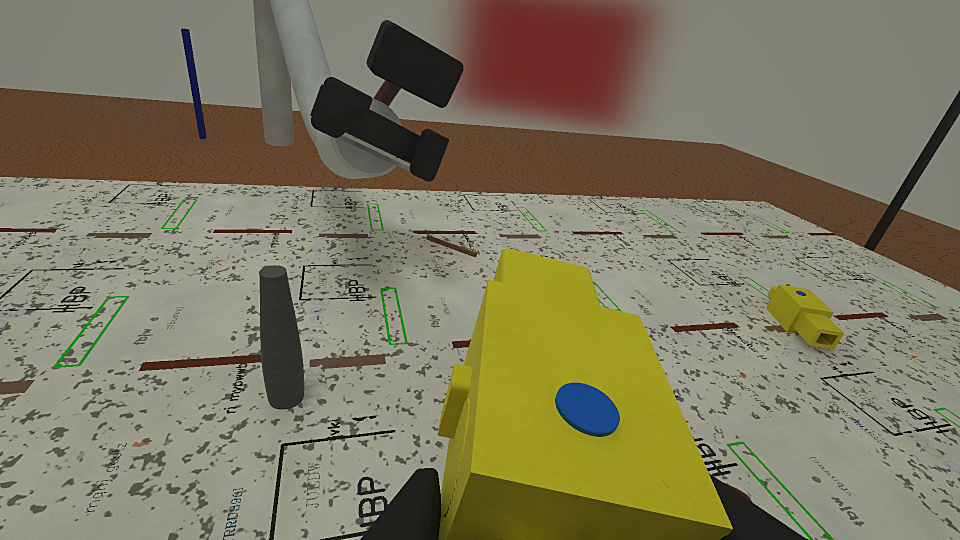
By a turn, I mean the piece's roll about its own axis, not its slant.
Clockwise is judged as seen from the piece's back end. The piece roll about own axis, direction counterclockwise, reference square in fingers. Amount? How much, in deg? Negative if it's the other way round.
-16
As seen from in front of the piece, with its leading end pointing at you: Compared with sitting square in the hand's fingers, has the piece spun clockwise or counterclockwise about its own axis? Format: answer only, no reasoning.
Counterclockwise
